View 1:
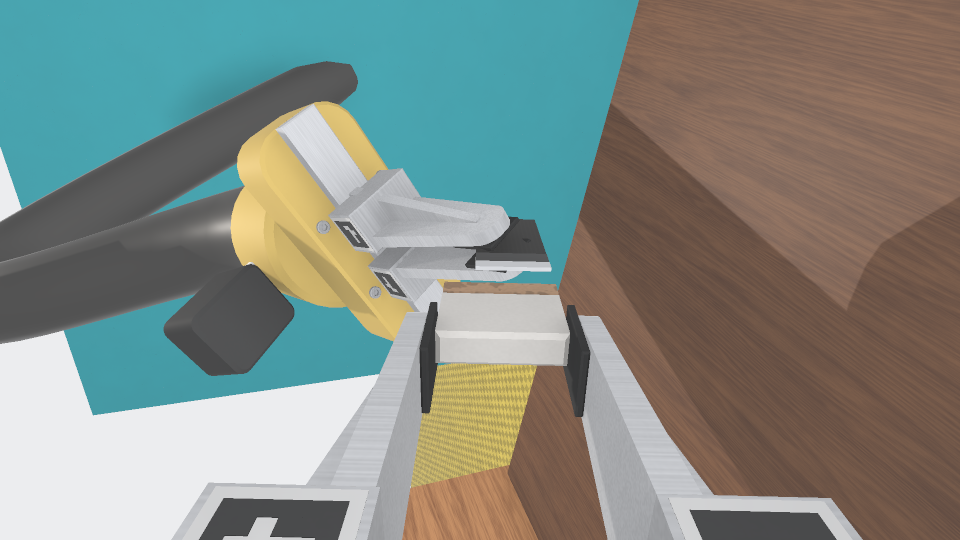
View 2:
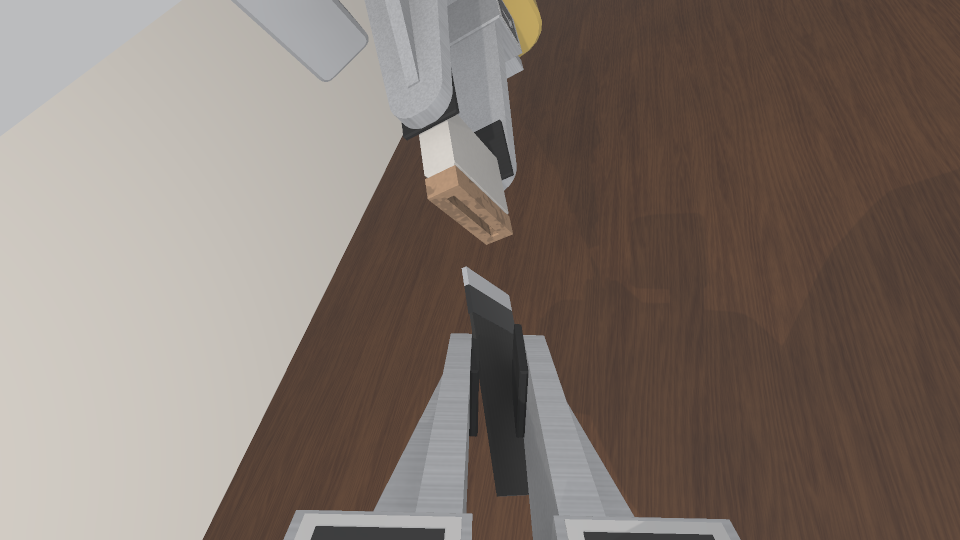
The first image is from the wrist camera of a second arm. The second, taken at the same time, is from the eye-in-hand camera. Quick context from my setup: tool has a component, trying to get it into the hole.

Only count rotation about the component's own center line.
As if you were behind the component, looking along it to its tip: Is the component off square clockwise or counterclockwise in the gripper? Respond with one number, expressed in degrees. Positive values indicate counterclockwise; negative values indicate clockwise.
30

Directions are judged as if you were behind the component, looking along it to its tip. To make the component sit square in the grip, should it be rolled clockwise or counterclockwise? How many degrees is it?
Clockwise, 30 deg

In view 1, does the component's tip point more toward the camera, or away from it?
Toward

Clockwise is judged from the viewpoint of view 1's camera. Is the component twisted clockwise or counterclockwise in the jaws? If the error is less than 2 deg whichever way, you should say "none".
Clockwise
